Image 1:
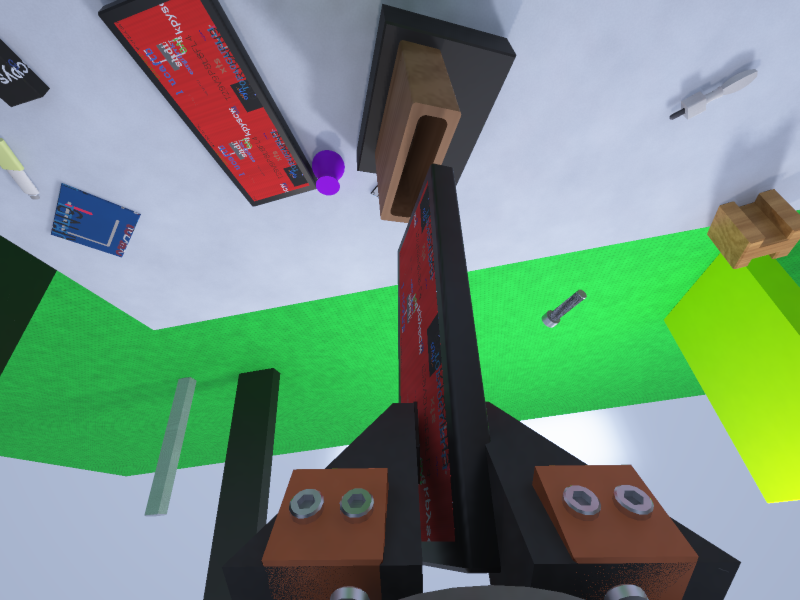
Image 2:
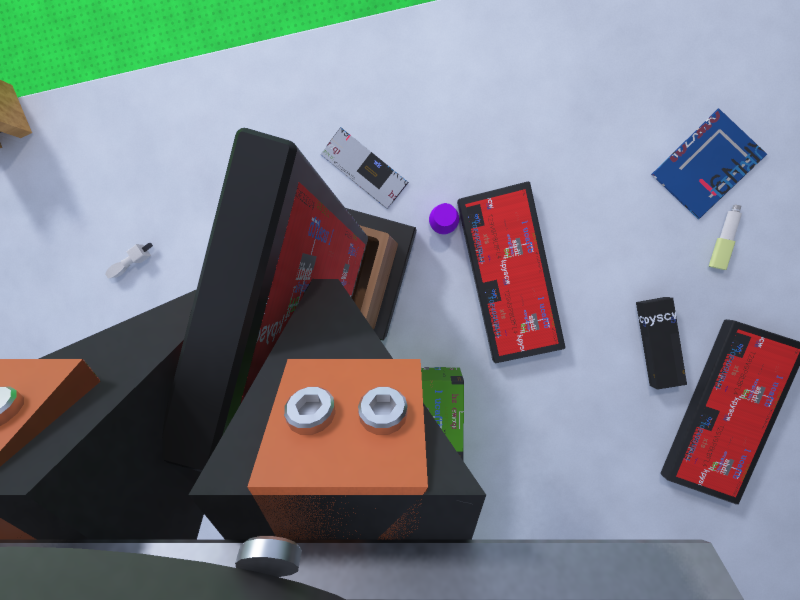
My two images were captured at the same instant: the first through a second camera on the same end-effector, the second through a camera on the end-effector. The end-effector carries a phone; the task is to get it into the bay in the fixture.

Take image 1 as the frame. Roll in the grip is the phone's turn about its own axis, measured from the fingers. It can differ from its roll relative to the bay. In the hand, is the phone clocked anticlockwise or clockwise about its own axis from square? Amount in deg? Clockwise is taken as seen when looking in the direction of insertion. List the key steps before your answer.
Across its leading end, its midline runs from (413, 212) to (430, 215)
Square in the fingers, that would run from (413, 214) to (430, 213)
So it's rolled about 16° clockwise
Answer: Clockwise, 16 deg

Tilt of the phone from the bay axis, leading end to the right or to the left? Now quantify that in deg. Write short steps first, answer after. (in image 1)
Leading end at (422, 214)
50 mm back along its center line: (428, 316)
If it were straight, that would be at (439, 315)
The difference has a component of 12.0 px to the left
At about 2.9 px/mm, that's 12.0 / 2.9 = 4.1 mm
Its rear end leans asin(4.1 / 50) = 5° that way, so its leading end points to the right
Answer: Right, 5 deg
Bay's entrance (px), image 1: (415, 173)
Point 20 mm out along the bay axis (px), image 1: (421, 202)
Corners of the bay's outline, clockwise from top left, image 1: (419, 113), (449, 119), (412, 218), (389, 215)
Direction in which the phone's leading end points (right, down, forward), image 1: [-0.01, -0.84, 0.55]
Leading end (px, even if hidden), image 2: (345, 286)
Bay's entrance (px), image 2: (355, 284)
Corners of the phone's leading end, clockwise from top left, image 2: (351, 233), (366, 237), (338, 337), (324, 333)
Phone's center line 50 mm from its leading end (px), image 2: (323, 289)
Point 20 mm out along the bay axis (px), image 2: (347, 285)
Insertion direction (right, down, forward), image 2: [0.08, -0.07, 0.99]
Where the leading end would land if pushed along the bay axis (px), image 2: (356, 284)
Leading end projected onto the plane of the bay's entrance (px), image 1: (414, 173)
